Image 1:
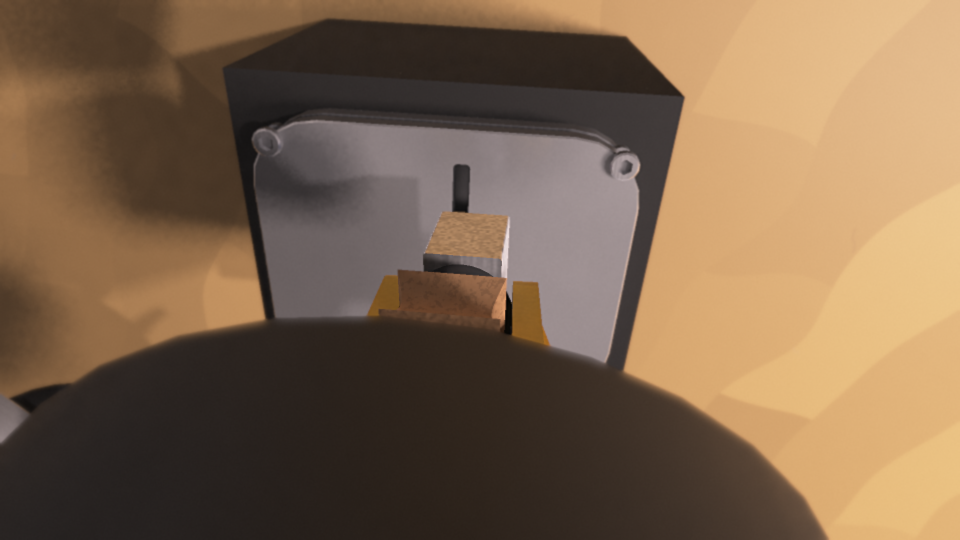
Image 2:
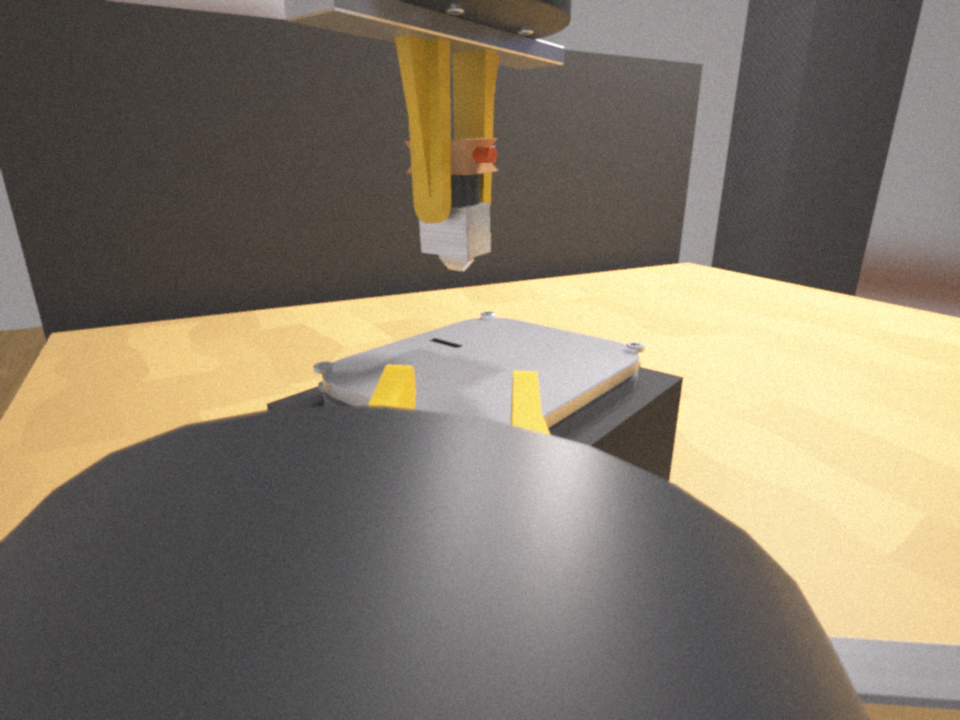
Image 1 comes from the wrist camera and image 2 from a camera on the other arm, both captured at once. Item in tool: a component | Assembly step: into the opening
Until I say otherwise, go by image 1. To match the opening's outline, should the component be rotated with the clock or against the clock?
with

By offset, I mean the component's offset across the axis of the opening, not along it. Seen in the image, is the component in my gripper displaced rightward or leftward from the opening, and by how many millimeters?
Rightward, 5.9 mm

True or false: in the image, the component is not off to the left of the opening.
True

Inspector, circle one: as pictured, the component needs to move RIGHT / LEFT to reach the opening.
Left

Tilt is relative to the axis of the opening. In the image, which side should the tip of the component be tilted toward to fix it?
Left
